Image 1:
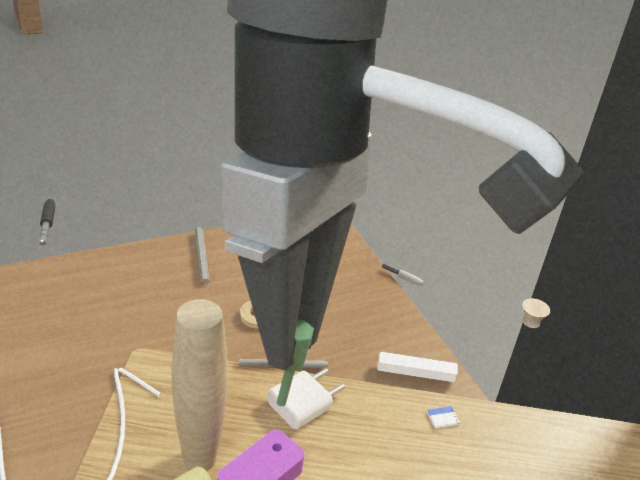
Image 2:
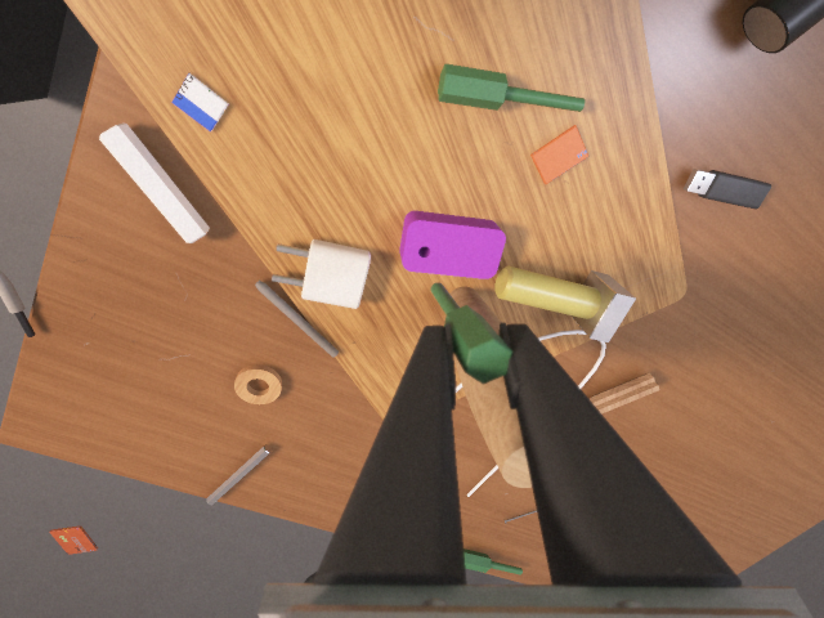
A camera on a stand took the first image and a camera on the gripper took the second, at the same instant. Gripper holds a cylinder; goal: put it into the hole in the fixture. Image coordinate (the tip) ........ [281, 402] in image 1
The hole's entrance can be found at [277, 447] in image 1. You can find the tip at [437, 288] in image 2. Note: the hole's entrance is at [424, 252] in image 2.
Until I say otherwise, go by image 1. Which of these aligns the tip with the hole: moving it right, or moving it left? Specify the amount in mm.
left, 0.1 mm
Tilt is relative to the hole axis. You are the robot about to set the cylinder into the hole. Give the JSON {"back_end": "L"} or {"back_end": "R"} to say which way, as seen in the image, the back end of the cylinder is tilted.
{"back_end": "R"}
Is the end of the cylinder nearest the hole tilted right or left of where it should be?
left
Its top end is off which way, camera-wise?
Toward the camera.
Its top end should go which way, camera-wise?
Away from the camera.
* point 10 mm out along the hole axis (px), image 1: [277, 437]
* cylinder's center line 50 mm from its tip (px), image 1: [293, 354]
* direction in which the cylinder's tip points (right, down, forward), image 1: [-0.18, 0.71, 0.69]
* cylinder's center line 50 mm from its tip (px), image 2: [467, 332]
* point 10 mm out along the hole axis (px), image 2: [427, 259]
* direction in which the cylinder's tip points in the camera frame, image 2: [-0.16, -0.37, 0.91]
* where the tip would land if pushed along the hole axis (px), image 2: [424, 252]
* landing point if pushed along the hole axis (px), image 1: [277, 447]
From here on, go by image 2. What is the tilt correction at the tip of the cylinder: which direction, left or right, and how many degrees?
Right, 6°
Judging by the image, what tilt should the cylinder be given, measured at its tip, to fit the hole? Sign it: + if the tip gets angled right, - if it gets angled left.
6°
